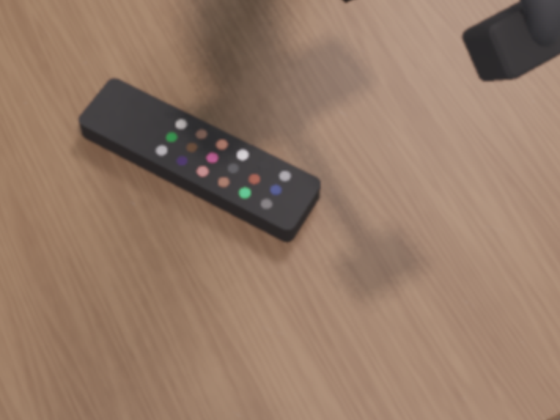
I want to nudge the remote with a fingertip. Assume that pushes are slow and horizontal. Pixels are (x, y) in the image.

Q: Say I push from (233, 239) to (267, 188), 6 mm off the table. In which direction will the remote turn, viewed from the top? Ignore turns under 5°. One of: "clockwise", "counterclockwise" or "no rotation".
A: counterclockwise

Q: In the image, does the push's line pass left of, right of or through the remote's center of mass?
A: Right of it

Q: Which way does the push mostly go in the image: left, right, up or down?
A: up
